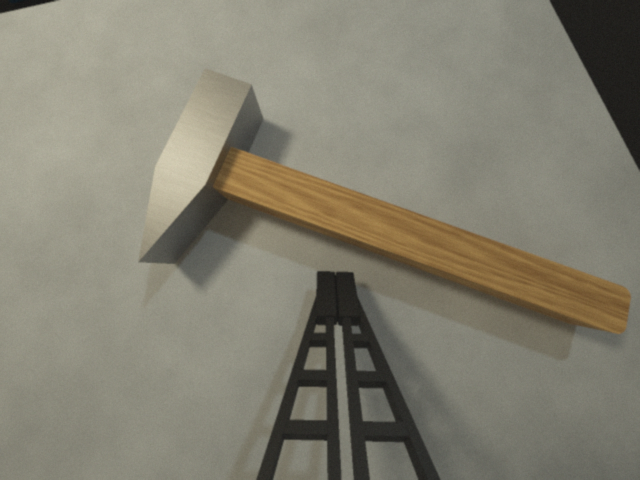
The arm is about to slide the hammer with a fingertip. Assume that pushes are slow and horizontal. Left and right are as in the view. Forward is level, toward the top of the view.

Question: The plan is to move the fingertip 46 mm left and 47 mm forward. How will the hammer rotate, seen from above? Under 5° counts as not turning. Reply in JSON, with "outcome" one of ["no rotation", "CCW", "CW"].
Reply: {"outcome": "CCW"}
